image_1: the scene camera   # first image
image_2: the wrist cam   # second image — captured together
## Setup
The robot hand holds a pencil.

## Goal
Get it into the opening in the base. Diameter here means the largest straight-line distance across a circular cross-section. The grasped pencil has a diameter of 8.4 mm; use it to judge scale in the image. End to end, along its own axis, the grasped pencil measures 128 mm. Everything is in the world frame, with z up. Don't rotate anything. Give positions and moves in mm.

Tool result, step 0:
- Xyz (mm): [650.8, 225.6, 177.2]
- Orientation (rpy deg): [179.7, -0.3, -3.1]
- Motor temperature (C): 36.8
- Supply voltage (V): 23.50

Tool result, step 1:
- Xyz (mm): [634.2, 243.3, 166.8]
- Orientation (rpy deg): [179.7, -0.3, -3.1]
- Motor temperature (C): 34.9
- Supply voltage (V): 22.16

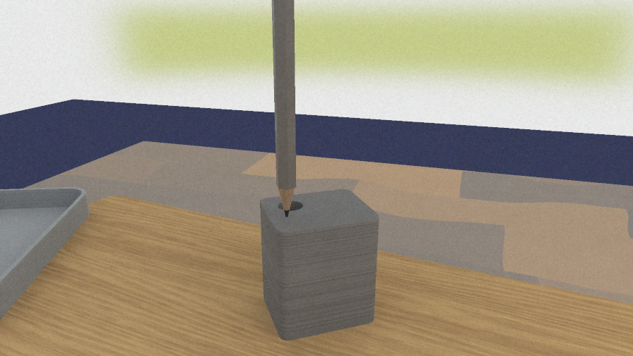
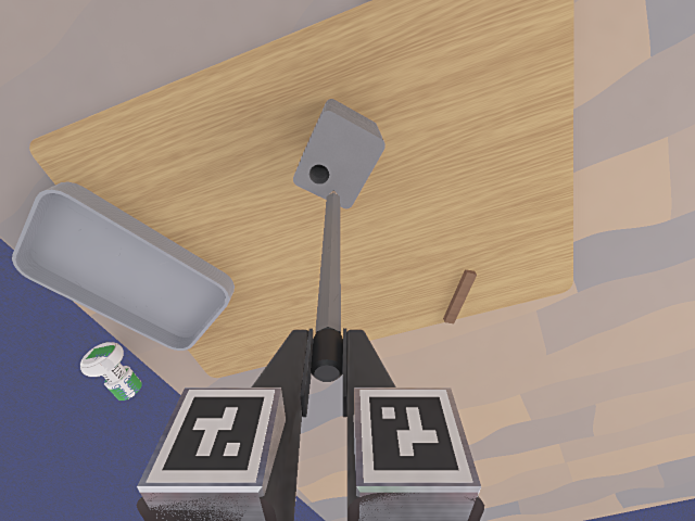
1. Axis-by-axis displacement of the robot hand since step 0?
[-16.6, 17.7, -10.4]

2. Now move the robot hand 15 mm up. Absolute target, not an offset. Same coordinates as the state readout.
[634.2, 243.3, 181.8]

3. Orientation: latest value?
[179.7, -0.3, -3.1]
